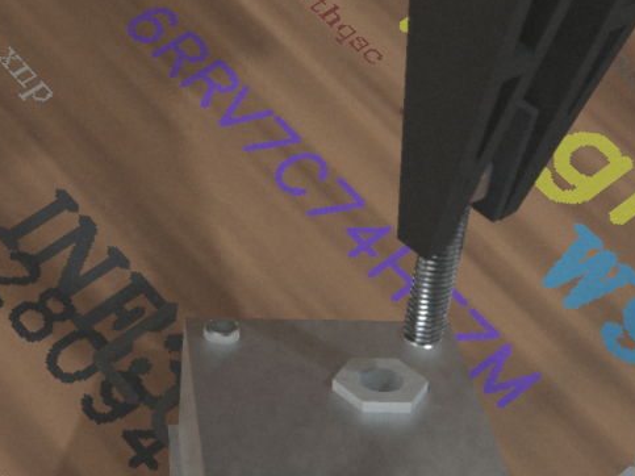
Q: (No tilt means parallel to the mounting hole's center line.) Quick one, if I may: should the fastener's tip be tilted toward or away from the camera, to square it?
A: Toward
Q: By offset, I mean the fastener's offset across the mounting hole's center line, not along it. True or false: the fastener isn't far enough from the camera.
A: True
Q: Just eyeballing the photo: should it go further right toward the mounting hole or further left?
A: It should go further left.
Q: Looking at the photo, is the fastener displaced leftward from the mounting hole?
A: No
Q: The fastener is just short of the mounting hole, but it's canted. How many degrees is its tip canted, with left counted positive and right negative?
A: +5°
